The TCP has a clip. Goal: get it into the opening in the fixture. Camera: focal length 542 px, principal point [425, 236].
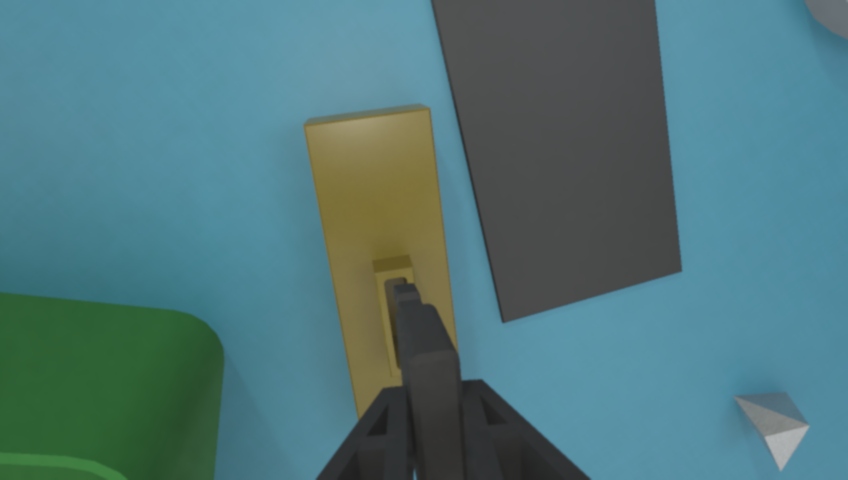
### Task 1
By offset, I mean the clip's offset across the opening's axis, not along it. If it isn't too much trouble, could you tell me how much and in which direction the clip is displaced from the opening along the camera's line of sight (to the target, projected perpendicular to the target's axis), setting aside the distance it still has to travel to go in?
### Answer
7.6 mm toward the camera
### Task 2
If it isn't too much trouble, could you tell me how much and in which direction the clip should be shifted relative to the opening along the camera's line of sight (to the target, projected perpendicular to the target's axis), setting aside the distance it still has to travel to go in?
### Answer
7.6 mm away from the camera
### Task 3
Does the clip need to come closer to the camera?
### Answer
No.
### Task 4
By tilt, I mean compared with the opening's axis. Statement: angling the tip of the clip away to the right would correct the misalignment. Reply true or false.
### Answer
true
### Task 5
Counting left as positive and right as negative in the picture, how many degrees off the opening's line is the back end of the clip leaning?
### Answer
-2°
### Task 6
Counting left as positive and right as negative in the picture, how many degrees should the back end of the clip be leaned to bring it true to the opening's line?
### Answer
2°
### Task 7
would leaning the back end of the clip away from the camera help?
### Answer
yes
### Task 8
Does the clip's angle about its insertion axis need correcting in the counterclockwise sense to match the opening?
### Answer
Yes.
